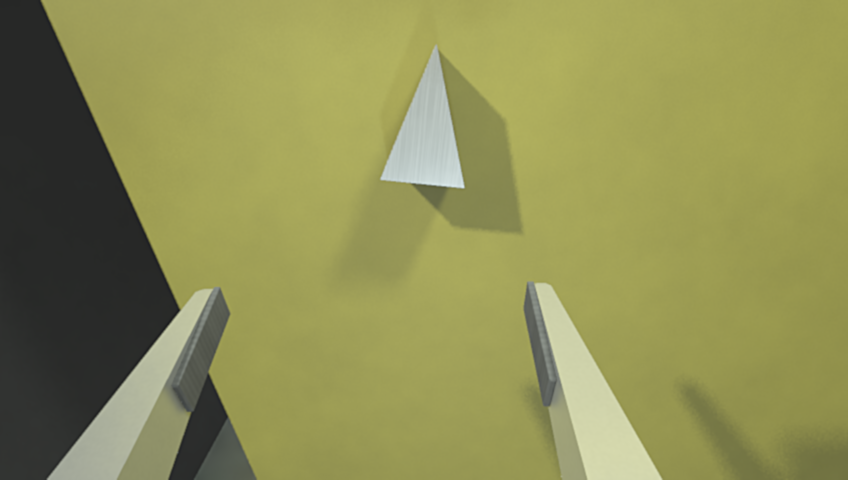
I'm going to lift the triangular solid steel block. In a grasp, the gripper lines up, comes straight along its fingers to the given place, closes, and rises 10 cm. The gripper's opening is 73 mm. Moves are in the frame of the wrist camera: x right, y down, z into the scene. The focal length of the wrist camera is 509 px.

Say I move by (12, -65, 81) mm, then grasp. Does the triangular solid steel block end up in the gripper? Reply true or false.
true

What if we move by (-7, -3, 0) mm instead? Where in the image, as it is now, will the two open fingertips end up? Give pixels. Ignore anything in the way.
(198, 289) and (497, 283)

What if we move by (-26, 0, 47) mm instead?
(204, 283) and (420, 279)

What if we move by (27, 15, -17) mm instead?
(320, 378) and (667, 372)

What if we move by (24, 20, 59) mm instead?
(356, 336) and (559, 333)

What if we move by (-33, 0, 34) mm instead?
(161, 287) and (395, 282)

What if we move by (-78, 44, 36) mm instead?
(23, 427) and (254, 424)
